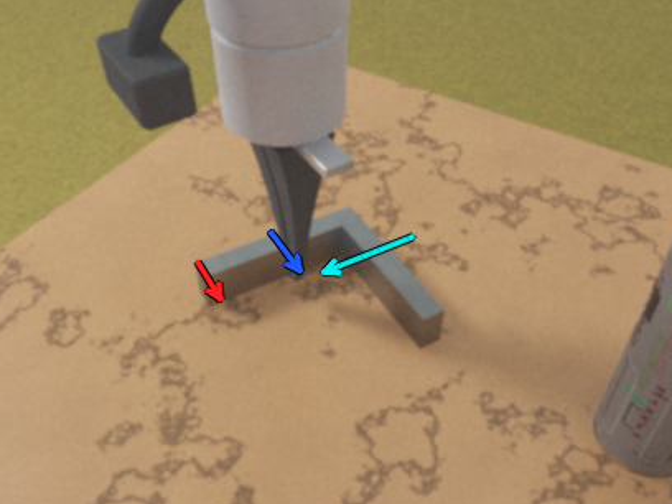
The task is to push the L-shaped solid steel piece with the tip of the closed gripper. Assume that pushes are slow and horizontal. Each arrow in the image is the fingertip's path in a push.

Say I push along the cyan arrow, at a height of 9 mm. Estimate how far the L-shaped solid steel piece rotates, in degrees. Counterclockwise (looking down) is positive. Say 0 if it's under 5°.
0
